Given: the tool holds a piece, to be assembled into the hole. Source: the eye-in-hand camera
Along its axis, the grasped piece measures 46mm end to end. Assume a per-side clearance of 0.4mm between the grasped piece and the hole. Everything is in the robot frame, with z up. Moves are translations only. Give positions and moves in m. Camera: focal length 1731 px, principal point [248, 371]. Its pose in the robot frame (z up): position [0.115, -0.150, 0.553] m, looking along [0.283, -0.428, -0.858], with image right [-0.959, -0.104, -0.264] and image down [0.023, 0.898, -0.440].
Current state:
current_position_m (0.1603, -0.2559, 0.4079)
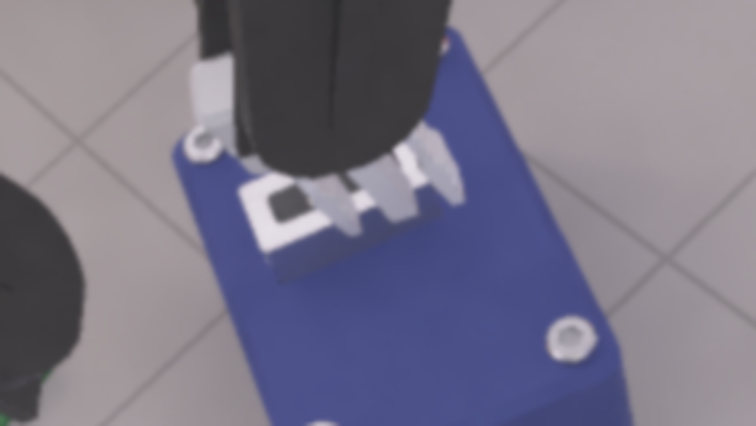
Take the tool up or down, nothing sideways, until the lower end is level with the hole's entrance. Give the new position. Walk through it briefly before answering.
Now at (0.1603, -0.2559, 0.4079)
Move by (0.0000, 0.0000, -0.0015)
x: 0.1603 + 0.0000 = 0.1603
y: -0.2559 + 0.0000 = -0.2559
z: 0.4079 - 0.0015 = 0.4064
=> (0.1603, -0.2559, 0.4064)
